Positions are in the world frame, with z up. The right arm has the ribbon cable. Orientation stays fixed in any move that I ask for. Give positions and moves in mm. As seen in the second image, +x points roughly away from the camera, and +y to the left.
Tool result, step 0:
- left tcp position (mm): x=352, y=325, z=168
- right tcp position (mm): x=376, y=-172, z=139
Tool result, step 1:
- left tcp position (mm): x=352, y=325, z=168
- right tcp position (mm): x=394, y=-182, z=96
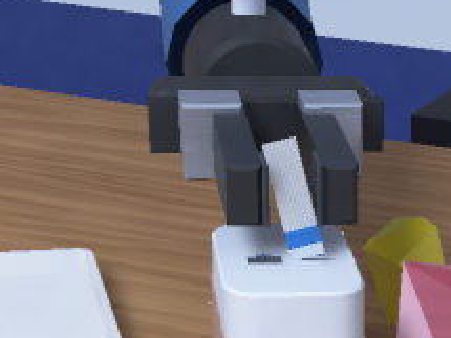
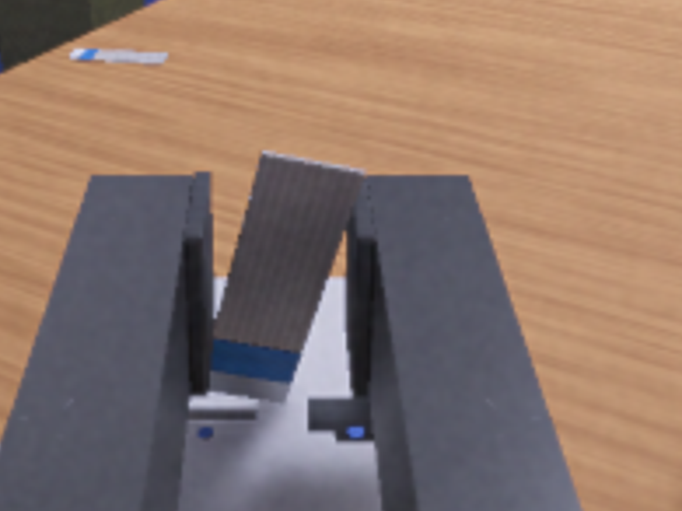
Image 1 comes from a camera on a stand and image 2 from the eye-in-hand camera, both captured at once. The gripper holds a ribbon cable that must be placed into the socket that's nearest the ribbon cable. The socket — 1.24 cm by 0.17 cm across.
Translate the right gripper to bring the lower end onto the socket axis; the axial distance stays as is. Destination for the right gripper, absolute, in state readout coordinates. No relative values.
x=393, y=-177, z=96
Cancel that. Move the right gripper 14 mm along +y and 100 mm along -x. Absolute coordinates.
x=294, y=-168, z=96
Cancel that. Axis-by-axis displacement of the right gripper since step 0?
x=18, y=-10, z=-43
